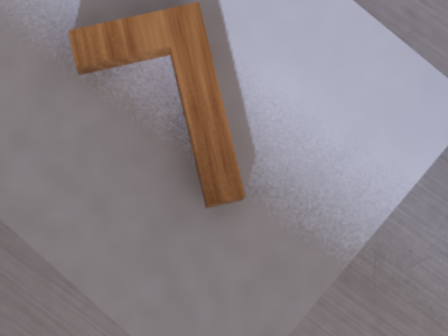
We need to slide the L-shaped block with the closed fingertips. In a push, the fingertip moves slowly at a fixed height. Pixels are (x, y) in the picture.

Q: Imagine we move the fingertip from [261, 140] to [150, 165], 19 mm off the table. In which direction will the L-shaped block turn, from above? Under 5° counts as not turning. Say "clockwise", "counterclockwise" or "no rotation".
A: clockwise
